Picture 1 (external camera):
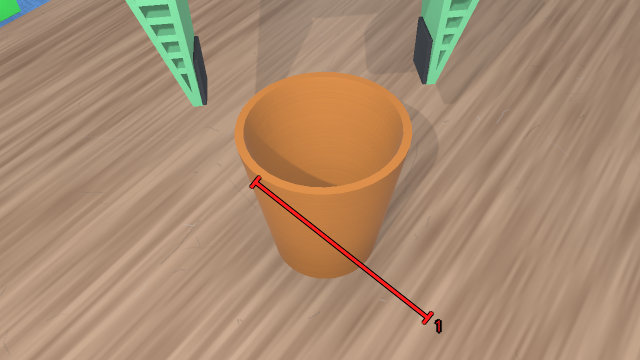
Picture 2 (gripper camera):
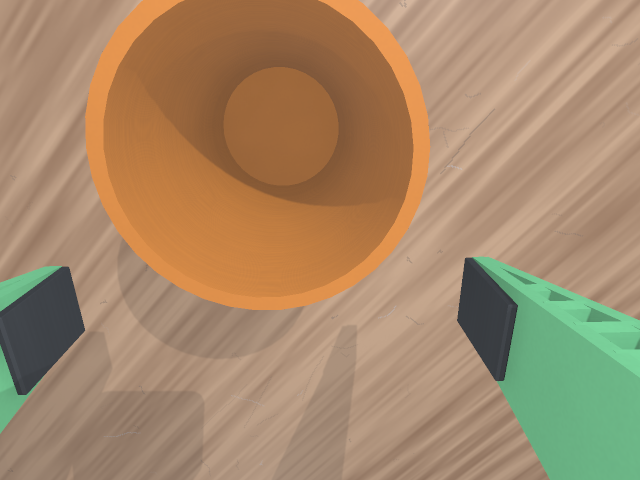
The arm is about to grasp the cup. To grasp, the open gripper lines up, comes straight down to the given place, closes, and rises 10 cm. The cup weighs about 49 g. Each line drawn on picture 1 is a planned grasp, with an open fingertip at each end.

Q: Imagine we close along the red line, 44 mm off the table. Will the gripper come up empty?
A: Yes
